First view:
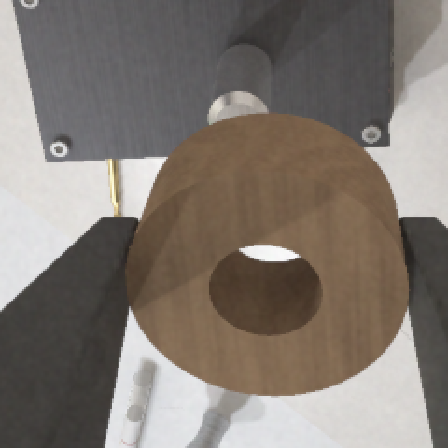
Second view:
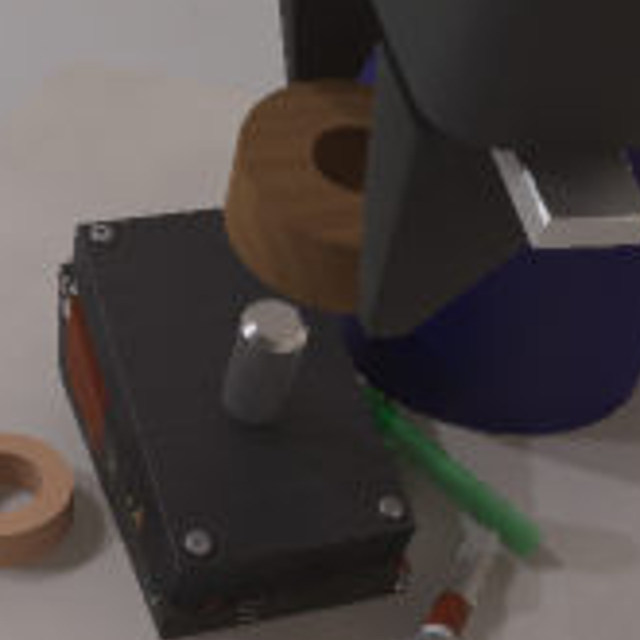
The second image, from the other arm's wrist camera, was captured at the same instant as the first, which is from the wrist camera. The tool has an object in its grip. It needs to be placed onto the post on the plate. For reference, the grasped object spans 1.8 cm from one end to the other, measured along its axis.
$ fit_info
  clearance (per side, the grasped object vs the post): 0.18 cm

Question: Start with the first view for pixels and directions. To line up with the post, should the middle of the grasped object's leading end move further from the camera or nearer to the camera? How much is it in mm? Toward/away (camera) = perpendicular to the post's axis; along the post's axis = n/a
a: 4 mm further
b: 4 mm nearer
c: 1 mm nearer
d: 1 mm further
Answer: a

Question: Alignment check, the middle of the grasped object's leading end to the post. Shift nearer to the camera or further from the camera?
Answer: further

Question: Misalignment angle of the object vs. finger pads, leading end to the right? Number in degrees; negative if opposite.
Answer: +3.6

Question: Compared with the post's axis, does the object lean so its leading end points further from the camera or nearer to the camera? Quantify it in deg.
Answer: nearer, 0.2°
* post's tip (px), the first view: (238, 123)
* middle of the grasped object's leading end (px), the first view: (272, 221)
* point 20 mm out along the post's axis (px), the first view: (232, 170)
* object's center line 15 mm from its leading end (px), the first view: (266, 277)
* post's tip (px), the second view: (276, 320)
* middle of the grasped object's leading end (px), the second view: (340, 226)
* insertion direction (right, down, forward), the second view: [-0.14, 0.52, 0.84]
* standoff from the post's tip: 41 mm
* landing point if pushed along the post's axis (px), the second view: (299, 350)
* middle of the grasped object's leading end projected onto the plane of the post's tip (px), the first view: (274, 112)
